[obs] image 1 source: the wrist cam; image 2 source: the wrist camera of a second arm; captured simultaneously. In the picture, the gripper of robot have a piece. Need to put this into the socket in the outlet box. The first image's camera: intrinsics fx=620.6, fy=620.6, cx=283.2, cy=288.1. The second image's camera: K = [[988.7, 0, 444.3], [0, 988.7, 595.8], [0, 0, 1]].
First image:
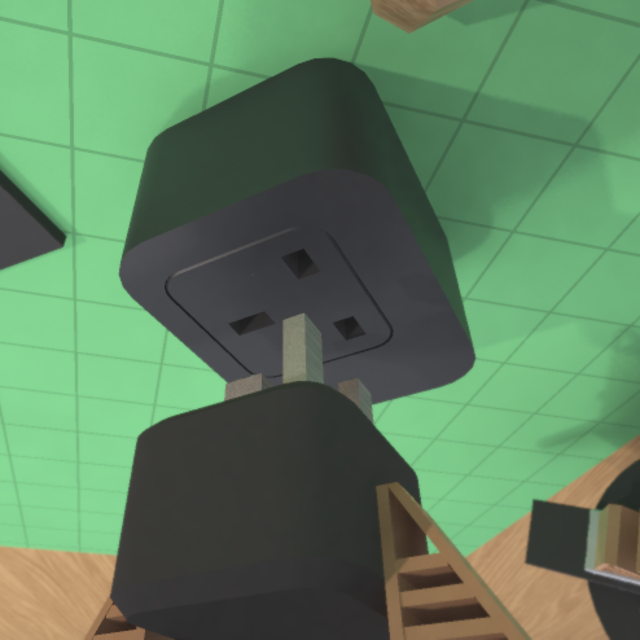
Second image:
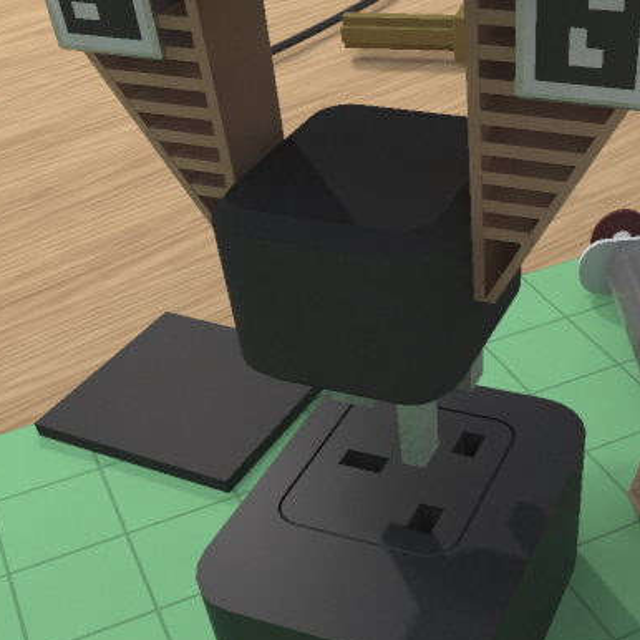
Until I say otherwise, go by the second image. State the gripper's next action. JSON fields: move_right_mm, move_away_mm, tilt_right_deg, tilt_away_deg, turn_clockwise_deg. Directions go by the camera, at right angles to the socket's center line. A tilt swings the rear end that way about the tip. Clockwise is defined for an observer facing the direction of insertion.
{"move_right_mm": -0.2, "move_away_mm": -0.1, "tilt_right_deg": 0, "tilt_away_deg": 0, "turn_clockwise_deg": 0}
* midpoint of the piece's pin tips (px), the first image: x=283, y=371
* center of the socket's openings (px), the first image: x=283, y=312
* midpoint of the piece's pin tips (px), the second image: x=395, y=407
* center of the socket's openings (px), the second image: x=400, y=469
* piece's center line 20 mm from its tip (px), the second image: x=384, y=306
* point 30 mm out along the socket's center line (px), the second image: x=386, y=328
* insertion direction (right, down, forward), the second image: [0.04, 0.68, 0.74]
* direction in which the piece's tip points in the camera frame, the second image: [0.04, 0.68, 0.74]
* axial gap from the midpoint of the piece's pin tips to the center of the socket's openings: 14.0 mm
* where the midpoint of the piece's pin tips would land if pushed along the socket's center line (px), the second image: x=401, y=468
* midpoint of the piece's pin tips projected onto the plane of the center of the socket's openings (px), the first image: x=283, y=312
